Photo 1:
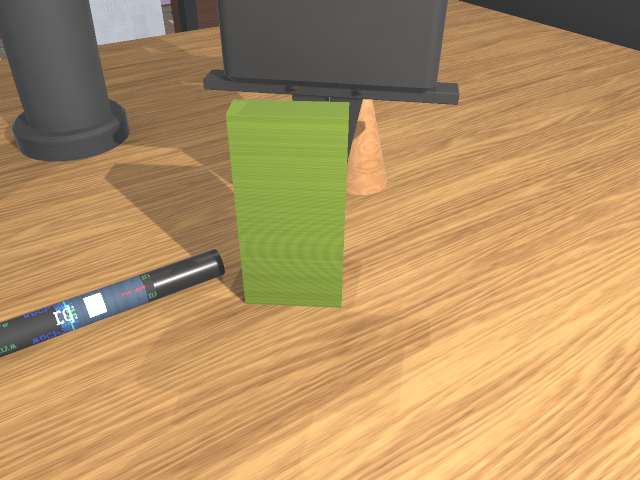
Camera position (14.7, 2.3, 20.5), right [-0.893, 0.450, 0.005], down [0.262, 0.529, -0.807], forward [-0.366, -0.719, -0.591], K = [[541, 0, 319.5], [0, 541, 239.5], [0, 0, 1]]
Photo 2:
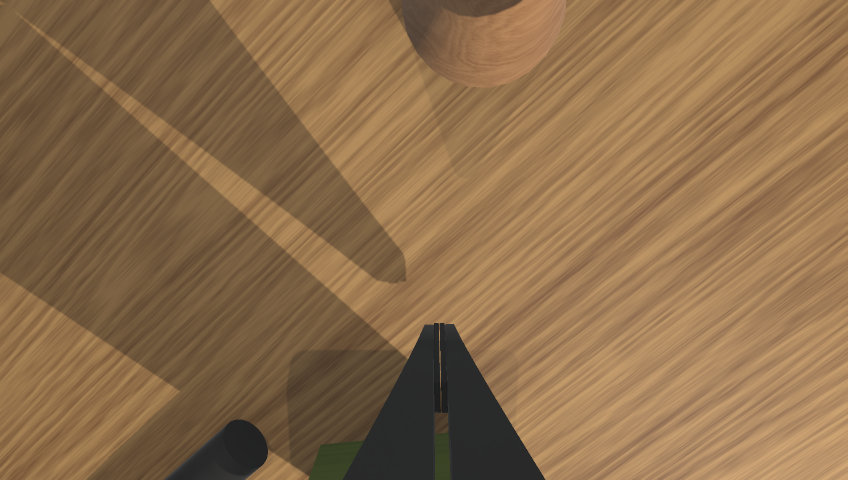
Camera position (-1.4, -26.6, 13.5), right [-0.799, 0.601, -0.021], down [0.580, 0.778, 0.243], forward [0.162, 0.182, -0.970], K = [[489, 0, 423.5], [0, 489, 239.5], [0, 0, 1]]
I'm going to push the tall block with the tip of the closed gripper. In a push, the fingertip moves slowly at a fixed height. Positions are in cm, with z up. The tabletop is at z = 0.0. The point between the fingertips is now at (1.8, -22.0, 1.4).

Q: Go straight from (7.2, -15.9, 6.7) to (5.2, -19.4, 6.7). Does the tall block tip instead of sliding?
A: Yes
